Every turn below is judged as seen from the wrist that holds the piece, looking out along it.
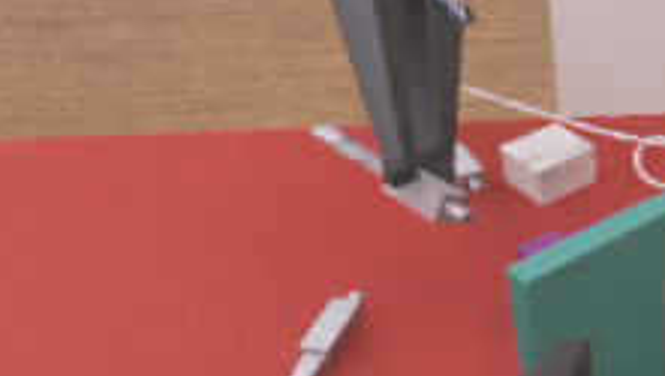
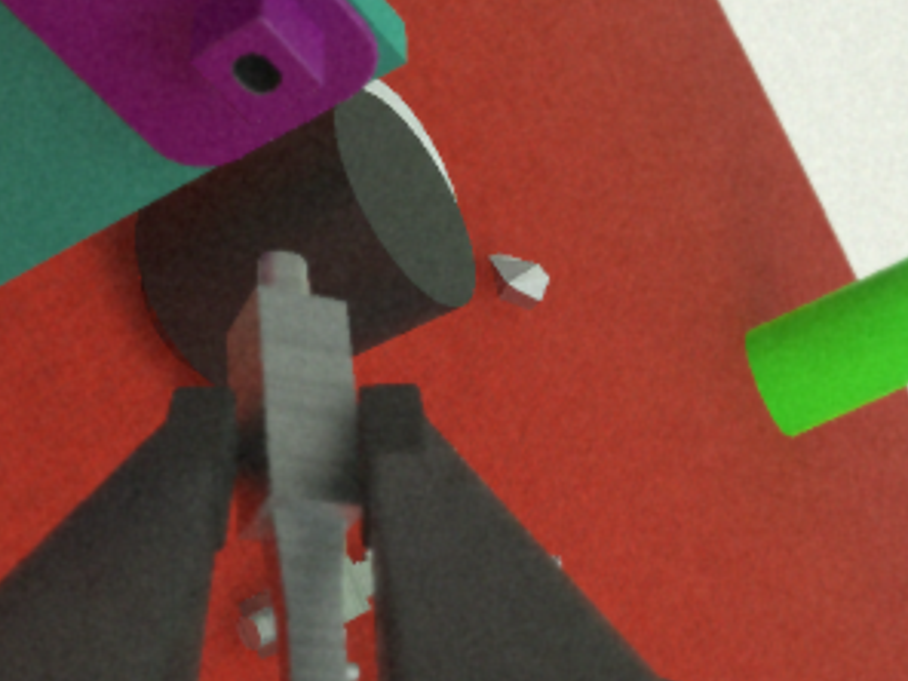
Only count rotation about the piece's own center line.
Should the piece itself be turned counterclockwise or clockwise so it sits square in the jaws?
counterclockwise
